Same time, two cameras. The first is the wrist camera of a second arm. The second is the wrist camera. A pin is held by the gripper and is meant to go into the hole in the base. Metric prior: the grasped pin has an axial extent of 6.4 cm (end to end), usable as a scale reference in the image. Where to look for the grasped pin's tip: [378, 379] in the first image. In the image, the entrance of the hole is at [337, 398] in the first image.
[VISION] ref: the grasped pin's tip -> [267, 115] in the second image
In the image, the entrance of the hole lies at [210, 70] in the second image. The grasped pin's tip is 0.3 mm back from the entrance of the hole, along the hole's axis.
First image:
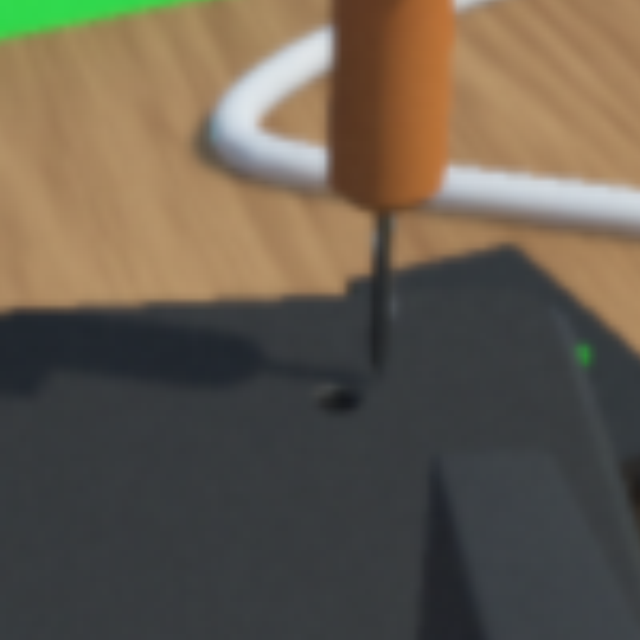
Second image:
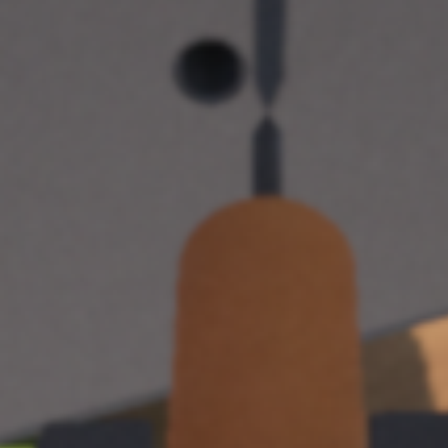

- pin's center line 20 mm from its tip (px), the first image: [385, 194]
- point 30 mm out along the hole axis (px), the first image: [344, 114]
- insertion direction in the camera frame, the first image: [0.07, 0.81, 0.59]
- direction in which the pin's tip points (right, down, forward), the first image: [0.07, 0.81, 0.59]
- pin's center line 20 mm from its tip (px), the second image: [266, 261]
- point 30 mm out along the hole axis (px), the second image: [200, 296]
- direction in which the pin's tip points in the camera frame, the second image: [0.01, -0.59, 0.81]
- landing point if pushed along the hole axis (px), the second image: [267, 113]
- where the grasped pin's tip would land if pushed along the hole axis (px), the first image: [378, 382]
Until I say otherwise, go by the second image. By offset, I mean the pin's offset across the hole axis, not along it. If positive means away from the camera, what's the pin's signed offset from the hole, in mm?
+3 mm
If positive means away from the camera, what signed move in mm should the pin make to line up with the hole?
-3 mm
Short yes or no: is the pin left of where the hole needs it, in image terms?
No
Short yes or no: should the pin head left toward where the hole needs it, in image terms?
Yes
